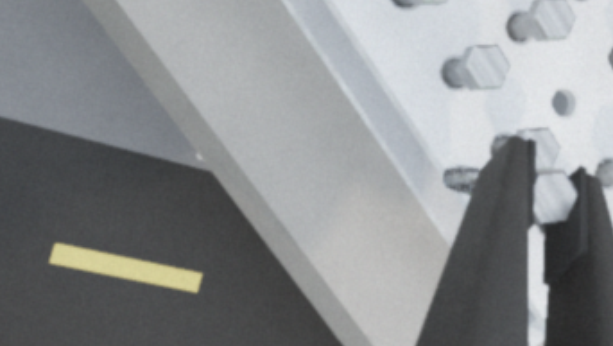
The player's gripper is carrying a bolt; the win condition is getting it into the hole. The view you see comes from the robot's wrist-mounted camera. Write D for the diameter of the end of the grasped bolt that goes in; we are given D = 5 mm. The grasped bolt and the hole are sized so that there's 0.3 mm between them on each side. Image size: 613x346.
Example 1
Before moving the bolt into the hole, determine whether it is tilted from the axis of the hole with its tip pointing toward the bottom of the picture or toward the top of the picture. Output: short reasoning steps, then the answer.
Tip at (454, 177)
30 mm back along its center line: (526, 192)
If it were straight, that would be at (530, 182)
The difference has a component of 10.2 px toward the bottom of the picture
At about 6.59 px/mm, that's 10.2 / 6.59 = 1.5 mm
Its back end leans asin(1.5 / 30) = 3° that way, so its tip points toward the top of the picture
So: Up
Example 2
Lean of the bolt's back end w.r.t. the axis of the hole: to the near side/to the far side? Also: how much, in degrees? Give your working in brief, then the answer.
Tip at (454, 177)
30 mm back along its center line: (526, 192)
If it were straight, that would be at (530, 182)
The difference has a component of 4.0 px to the near side
At about 5.88 px/mm, that's 4.0 / 5.88 = 0.7 mm
Its back end leans asin(0.7 / 30) = 1° that way, so its tip points to the far side
So: Near side, 1°
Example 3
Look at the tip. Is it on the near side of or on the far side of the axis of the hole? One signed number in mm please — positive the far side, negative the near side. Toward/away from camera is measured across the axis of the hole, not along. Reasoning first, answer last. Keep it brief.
Tip at (454, 177), hole at (565, 102)
Gap along the axis ≈ 7.6 mm
Pushed straight in, it lands at (439, 176)
Its miss has a component of 129.2 px to the near side
Scale that way ≈ 4.64 px/mm
Offset = 129.2 / 4.64 = 27.8 mm
So: -27.8
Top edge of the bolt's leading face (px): (454, 164)
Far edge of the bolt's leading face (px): (467, 177)
